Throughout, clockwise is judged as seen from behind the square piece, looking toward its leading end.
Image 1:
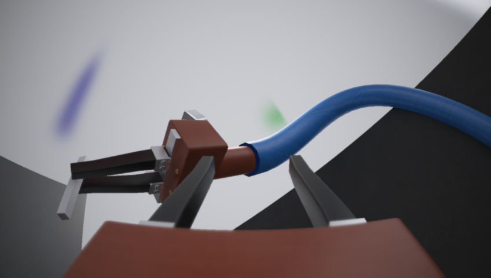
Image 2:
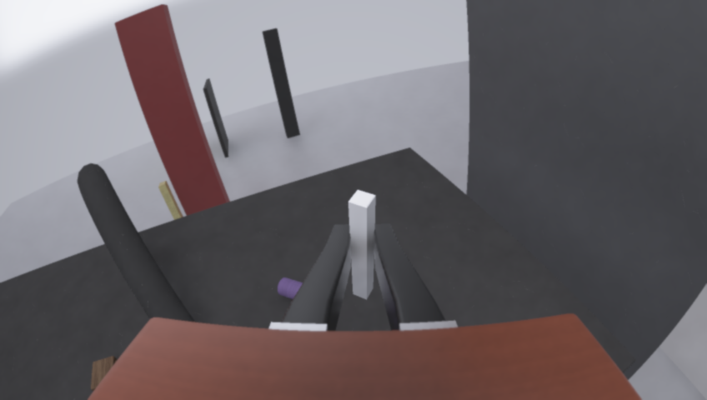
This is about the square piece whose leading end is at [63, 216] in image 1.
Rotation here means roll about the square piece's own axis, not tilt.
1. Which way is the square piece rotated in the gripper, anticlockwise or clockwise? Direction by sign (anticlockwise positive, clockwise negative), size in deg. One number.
-26.5

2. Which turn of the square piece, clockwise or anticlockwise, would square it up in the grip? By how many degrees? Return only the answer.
26.5° anticlockwise
